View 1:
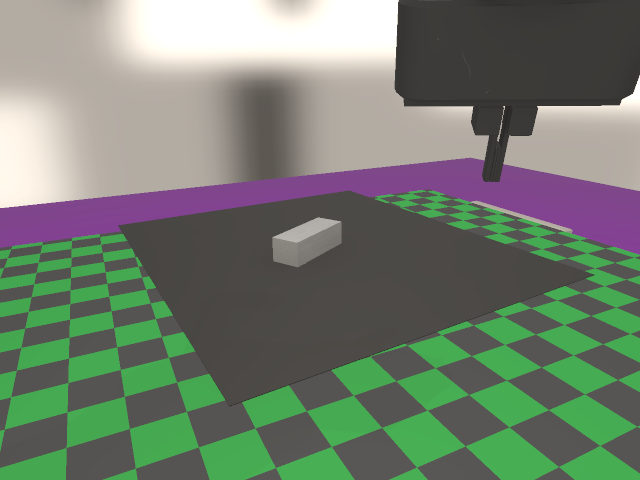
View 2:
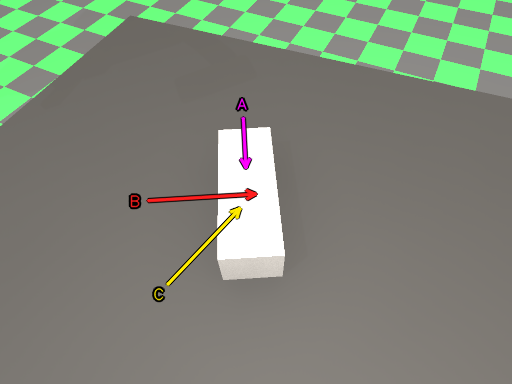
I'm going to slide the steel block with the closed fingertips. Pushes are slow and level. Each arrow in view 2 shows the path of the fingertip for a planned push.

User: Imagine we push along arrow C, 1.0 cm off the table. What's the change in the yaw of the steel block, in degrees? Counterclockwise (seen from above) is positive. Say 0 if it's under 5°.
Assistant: 18

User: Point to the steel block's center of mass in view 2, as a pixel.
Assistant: (248, 198)
